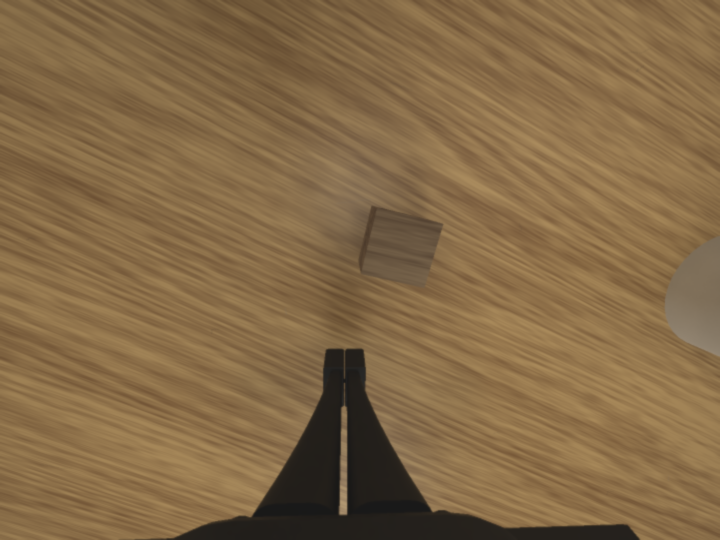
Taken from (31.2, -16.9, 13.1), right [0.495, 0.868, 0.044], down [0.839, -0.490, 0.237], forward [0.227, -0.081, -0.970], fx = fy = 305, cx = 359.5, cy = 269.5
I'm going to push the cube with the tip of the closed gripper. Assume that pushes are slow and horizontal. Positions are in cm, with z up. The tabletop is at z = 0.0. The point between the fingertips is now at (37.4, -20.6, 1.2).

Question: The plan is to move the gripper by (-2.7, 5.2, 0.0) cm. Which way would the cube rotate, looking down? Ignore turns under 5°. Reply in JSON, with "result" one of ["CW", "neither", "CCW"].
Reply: {"result": "CCW"}
